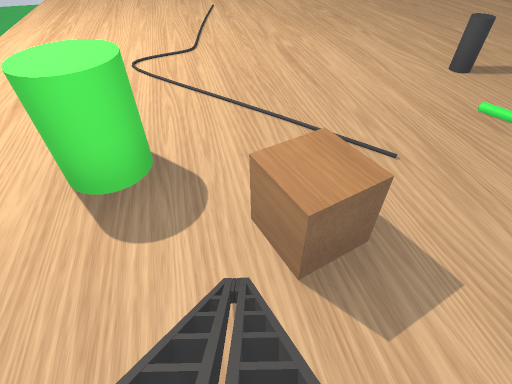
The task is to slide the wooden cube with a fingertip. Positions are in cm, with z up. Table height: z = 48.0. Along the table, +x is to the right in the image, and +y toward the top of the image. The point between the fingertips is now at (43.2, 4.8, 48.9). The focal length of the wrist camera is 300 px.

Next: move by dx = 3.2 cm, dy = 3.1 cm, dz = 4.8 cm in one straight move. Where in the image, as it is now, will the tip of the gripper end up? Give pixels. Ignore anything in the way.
(302, 172)

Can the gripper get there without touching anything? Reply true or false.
false

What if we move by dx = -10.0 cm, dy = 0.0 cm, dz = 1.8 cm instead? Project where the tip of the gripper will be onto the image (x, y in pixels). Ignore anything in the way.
(21, 264)
